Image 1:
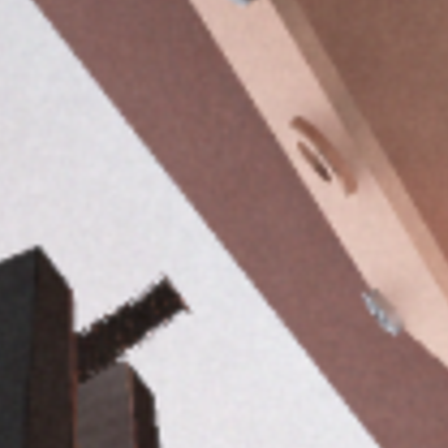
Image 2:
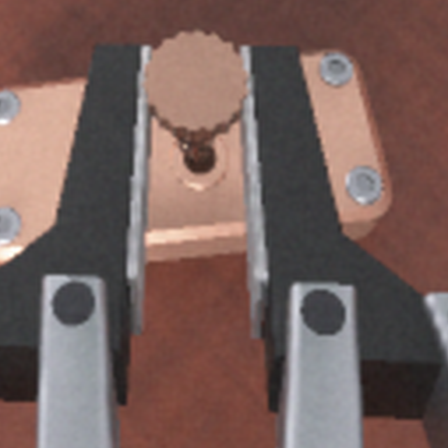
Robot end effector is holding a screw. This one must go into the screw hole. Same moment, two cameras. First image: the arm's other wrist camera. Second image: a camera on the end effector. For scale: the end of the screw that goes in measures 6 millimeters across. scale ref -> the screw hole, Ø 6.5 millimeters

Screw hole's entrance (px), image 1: [314, 162]
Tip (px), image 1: [178, 291]
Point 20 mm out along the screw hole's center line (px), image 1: [179, 259]
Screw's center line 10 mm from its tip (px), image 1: [108, 339]
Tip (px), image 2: [196, 143]
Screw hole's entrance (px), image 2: [199, 157]
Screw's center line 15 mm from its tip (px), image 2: [195, 110]
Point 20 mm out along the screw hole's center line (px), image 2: [198, 123]
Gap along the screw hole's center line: 23 mm
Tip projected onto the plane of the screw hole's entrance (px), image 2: [198, 179]
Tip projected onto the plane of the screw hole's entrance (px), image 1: [334, 179]

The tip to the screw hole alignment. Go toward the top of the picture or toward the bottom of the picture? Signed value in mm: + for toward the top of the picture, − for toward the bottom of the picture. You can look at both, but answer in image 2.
4

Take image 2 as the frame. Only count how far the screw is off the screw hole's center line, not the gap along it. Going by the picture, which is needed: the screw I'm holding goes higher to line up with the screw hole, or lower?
higher

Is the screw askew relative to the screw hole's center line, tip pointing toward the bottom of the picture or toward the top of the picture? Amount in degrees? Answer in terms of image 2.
Down, 1 degree
